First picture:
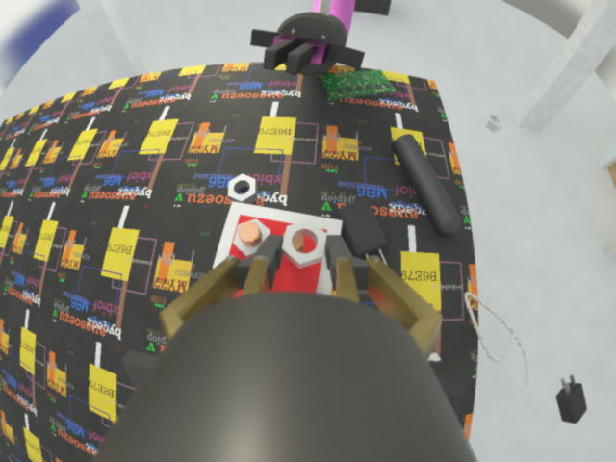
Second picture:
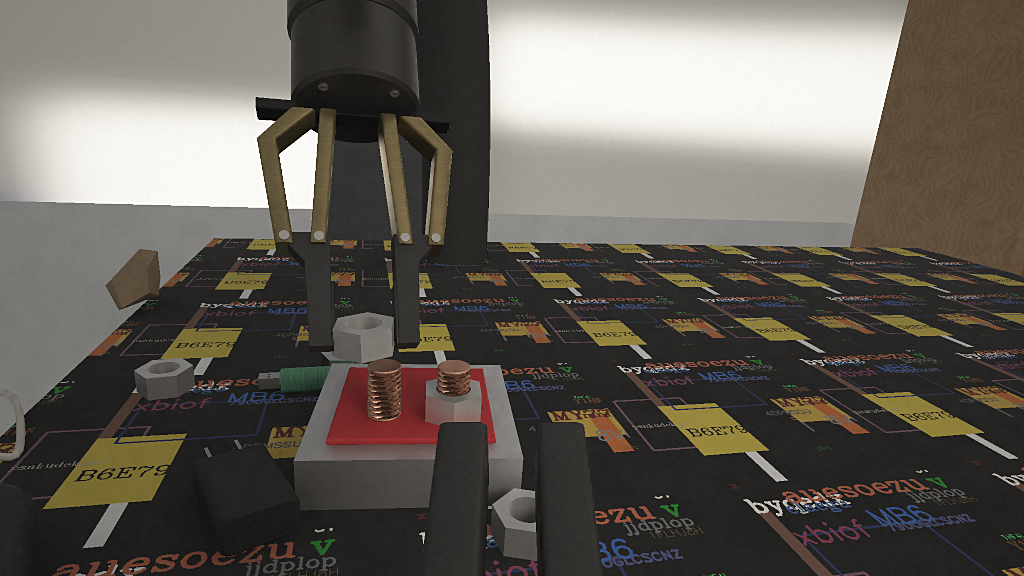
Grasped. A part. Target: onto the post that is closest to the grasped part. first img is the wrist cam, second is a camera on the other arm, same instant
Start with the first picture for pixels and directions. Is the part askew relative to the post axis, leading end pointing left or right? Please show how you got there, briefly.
Leading end at (303, 247)
10 mm back along its center line: (304, 242)
If it were straight, that would be at (303, 242)
The difference has a component of 0.6 px right
At about 1.58 px/mm, that's 0.6 / 1.58 = 0.4 mm
Its tail end leans asin(0.4 / 10) = 2° that way, so its leading end points left
Answer: Left
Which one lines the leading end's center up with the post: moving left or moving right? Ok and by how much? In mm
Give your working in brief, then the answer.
Leading end at (303, 247), post at (292, 239)
Gap along the axis ≈ 4.9 mm
Pushed straight on, it lands at (303, 249)
Its miss has a component of 10.6 px right
Scale that way ≈ 1.45 px/mm
Offset = 10.6 / 1.45 = 7.3 mm
Answer: 7.3 mm left
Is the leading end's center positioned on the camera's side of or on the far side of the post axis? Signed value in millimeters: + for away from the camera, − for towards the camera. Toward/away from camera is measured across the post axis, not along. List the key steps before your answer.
The first picture: leading end at (303, 247), post at (292, 239)
The second picture: leading end at (365, 350), post at (384, 365)
Let g be the gap along the axis, d the offset away from the first picture's camera, and s the offset to the right in the first picture
s ≈ 7.3 mm
In the first picture it looks -6.1 mm out along the axis: 0.32 g + 0.95 d - 0.06 s = -6.1
In the second picture it looks 7.0 mm out along the axis: 0.91 g - 0.41 d - 0.08 s = 7.0
Solving: g = 4.9 mm, d = -7.6 mm
Answer: -7.6
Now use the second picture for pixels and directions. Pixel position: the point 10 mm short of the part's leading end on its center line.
(364, 330)
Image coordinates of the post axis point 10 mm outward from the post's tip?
(384, 345)
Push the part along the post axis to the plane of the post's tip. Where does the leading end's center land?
(365, 360)
